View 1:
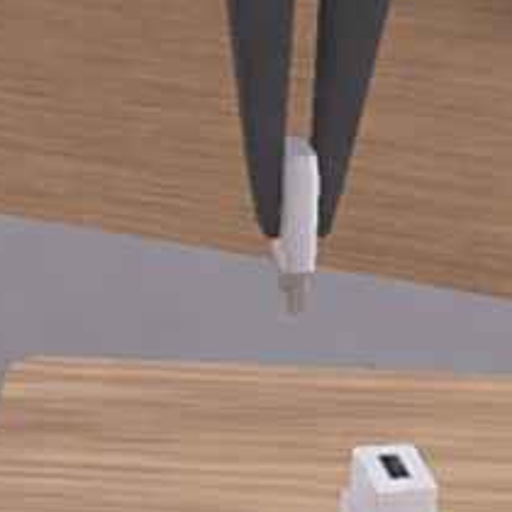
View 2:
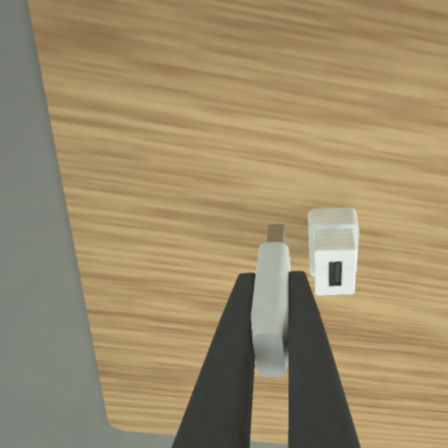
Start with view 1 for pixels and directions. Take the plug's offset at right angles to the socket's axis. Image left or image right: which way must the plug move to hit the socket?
Image right
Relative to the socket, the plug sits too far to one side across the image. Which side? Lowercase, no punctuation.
left
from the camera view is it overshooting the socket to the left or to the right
to the left
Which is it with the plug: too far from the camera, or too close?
Too far from the camera, 32.0 mm.
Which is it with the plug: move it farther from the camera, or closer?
Move it closer to the camera, 32.0 mm.
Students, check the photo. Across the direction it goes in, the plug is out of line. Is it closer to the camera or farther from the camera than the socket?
Farther
